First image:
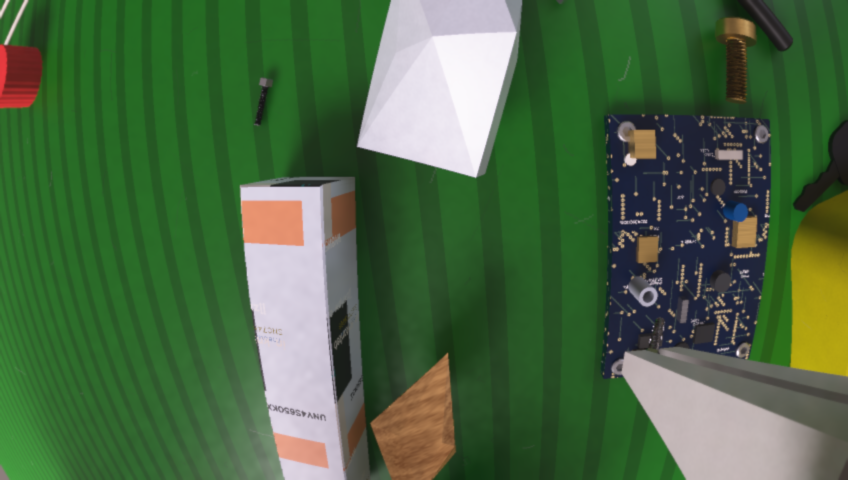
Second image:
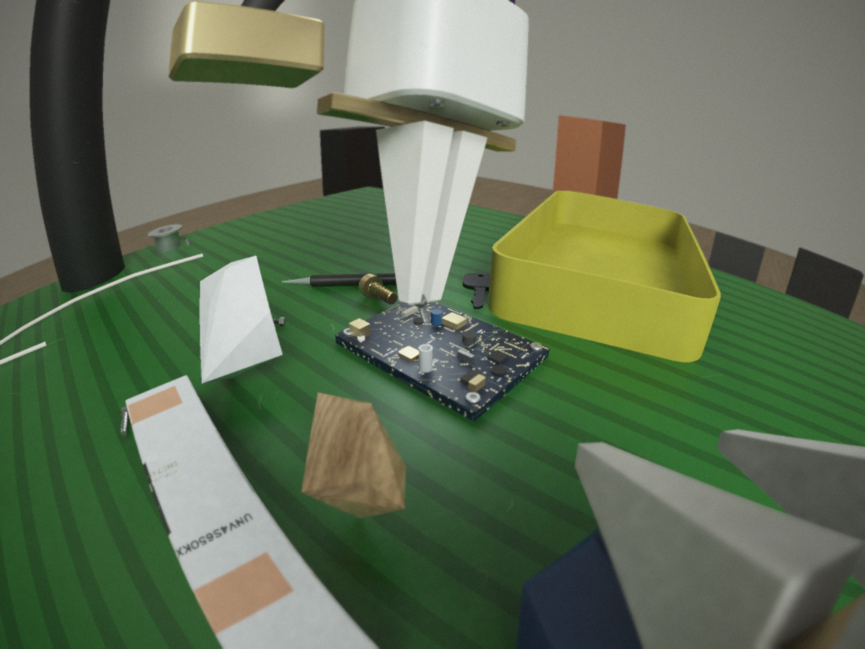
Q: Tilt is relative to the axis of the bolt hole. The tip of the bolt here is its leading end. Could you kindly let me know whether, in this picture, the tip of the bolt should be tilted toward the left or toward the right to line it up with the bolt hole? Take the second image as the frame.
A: The tip should be tilted toward the left.

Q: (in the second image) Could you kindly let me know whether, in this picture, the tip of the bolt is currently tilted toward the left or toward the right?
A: The tip is tilted toward the right.

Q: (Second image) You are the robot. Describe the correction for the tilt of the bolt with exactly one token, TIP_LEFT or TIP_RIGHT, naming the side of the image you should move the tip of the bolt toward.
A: TIP_LEFT

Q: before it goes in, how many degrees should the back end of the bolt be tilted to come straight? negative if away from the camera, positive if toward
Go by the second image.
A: -31.2°

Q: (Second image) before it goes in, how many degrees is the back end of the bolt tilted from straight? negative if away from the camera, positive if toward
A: +31.2°

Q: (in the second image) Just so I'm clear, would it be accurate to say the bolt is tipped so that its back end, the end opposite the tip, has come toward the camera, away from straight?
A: Yes

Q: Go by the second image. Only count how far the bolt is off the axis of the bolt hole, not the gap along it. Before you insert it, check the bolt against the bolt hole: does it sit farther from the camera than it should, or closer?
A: Closer
